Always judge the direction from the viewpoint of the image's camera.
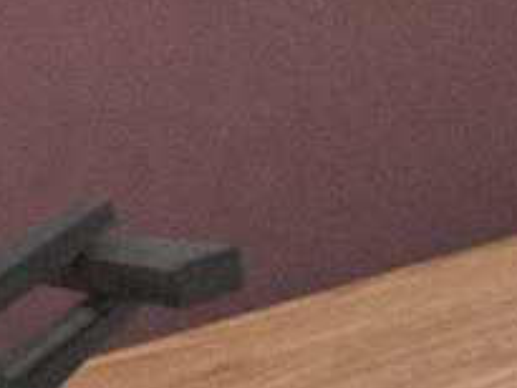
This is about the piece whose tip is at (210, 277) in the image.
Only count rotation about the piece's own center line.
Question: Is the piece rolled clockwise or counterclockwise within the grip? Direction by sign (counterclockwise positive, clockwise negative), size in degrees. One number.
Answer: -18
